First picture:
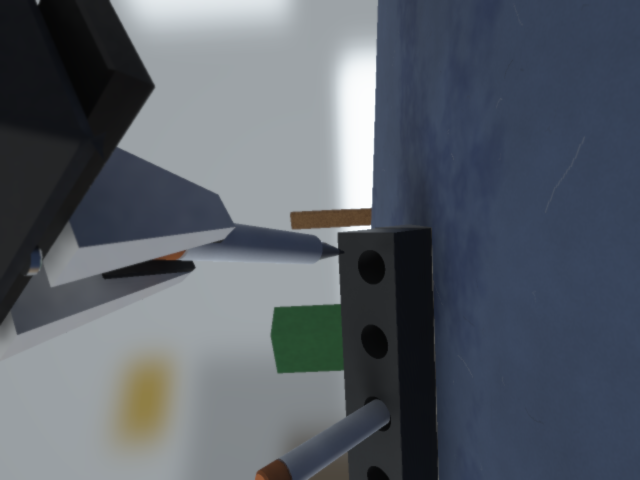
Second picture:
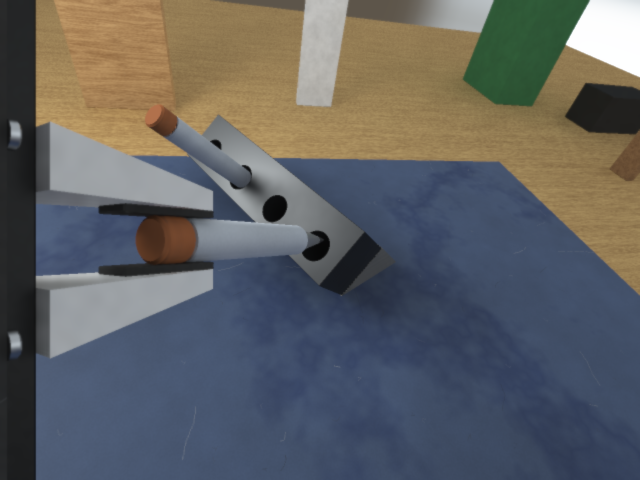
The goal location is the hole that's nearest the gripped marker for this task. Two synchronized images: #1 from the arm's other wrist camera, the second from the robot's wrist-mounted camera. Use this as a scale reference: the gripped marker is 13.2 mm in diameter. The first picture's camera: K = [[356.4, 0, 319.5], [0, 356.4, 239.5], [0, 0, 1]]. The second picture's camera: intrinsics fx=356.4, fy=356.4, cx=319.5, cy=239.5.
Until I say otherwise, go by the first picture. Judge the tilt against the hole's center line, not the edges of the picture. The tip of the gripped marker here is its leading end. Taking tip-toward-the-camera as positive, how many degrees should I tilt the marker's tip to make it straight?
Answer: 15.0 degrees
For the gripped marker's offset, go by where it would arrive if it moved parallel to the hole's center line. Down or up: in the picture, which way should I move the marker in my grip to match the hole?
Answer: down
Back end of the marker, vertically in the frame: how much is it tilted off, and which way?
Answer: 6.6°, up
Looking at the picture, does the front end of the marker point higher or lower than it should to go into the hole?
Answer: lower
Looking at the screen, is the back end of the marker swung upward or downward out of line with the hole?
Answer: upward
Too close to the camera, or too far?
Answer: Too far.
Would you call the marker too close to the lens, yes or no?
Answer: No
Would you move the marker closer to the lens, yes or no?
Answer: Yes
